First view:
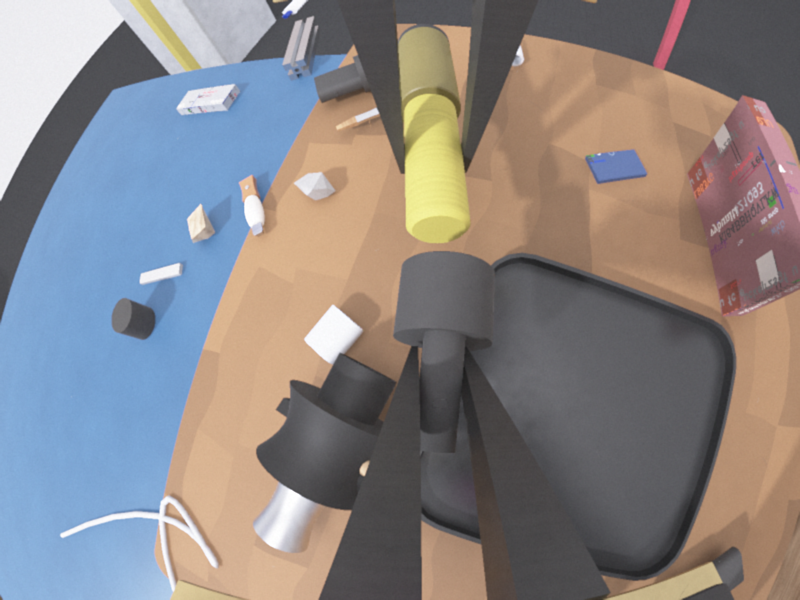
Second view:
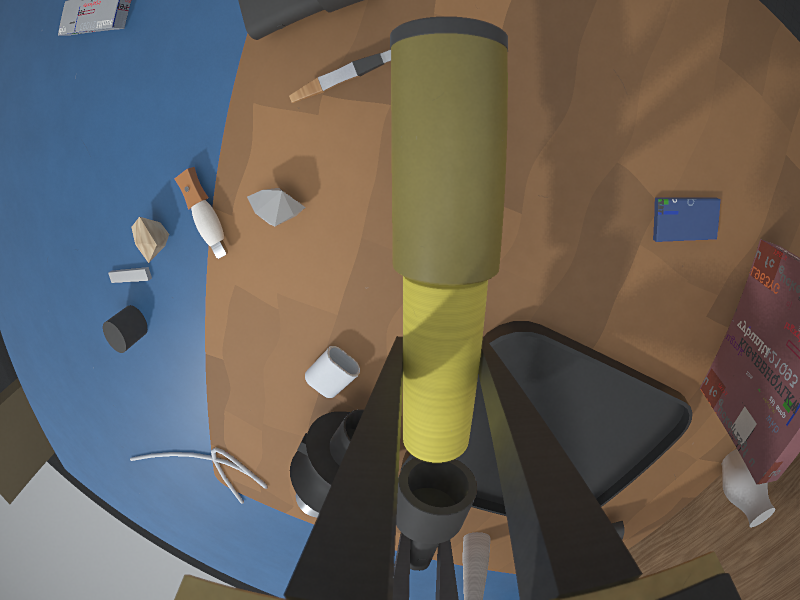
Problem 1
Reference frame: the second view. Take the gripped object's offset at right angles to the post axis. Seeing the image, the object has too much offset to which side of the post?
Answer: The right
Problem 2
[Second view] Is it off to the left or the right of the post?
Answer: right
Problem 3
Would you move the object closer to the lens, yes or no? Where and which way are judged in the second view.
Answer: No
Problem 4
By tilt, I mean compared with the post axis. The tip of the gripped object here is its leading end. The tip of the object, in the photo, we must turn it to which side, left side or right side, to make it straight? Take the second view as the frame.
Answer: left
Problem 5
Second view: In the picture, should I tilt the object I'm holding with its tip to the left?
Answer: Yes
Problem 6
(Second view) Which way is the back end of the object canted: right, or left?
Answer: It's canted left.
